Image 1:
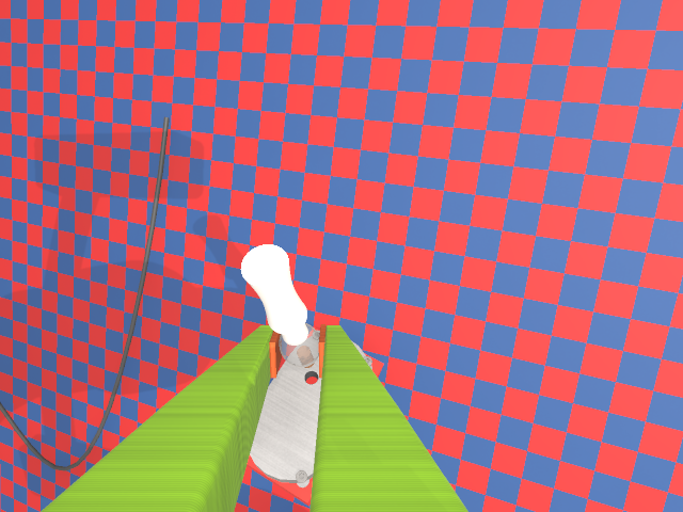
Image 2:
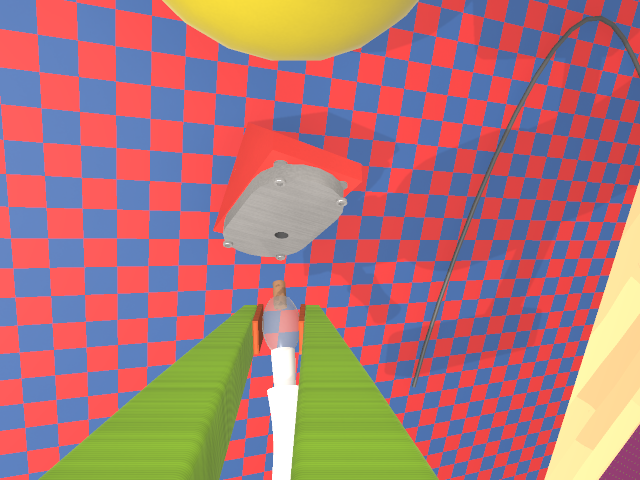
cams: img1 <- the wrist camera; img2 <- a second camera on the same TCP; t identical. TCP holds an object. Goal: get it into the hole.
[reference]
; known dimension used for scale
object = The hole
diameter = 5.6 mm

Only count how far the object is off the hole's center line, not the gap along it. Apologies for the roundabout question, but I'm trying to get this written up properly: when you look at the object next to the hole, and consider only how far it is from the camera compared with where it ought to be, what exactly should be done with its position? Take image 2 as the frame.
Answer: Move it farther from the camera
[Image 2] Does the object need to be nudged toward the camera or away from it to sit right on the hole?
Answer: Away from it
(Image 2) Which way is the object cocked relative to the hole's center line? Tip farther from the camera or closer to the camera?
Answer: Farther
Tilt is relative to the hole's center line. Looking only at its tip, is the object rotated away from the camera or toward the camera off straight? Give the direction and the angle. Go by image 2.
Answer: Away from the camera, 3°
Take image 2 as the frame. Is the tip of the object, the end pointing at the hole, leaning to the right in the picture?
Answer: No
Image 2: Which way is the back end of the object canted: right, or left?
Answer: It's canted right.
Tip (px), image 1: (308, 362)
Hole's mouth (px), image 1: (311, 377)
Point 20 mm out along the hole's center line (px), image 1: (308, 358)
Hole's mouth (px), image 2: (281, 235)
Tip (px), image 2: (278, 282)
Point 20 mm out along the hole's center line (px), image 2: (279, 279)
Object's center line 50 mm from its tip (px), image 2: (286, 419)
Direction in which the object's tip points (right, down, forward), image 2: [-0.10, -0.86, 0.50]
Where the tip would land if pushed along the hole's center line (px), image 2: (281, 232)
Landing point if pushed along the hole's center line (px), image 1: (311, 382)
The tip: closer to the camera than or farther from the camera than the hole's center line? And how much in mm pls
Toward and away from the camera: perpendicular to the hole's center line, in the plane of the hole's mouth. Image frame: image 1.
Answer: Closer, 2.1 mm
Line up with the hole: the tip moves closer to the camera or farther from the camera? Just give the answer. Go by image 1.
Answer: Farther
